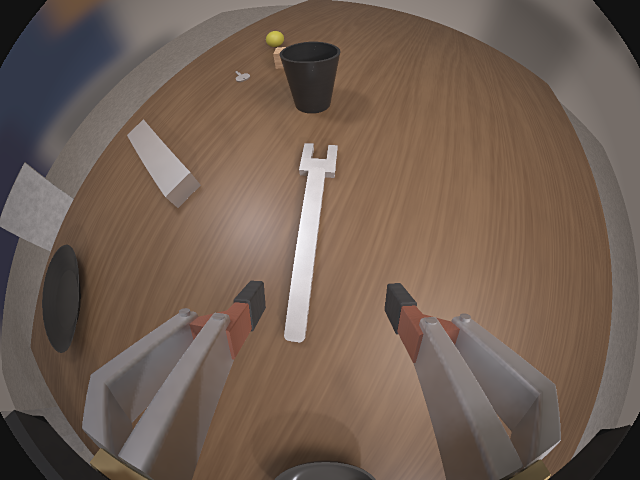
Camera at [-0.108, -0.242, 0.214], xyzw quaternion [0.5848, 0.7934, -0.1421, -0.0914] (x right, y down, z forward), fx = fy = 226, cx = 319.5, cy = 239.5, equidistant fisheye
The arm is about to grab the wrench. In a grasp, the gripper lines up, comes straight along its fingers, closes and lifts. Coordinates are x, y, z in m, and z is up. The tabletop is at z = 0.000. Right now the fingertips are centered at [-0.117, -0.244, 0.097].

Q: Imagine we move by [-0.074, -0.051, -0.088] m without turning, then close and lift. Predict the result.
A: It's held firmly, and lifts cleanly.
